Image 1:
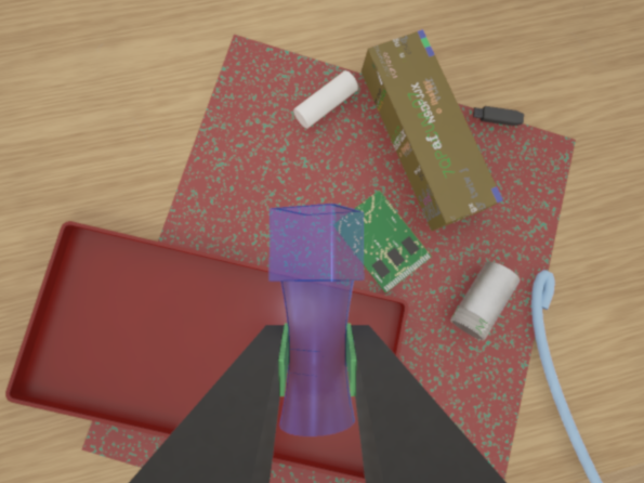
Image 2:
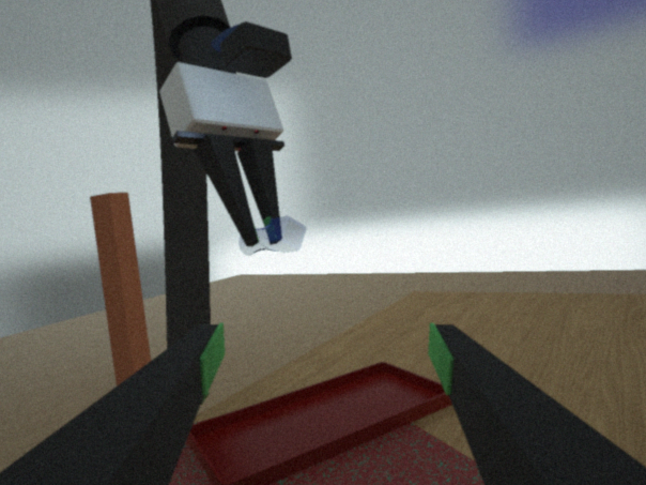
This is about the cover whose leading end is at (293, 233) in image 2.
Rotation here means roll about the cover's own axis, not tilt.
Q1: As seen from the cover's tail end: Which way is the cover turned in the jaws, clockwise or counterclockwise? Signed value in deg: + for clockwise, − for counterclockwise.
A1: -28.5
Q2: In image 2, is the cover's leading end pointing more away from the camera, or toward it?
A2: Toward
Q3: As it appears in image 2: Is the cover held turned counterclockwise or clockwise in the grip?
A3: Clockwise
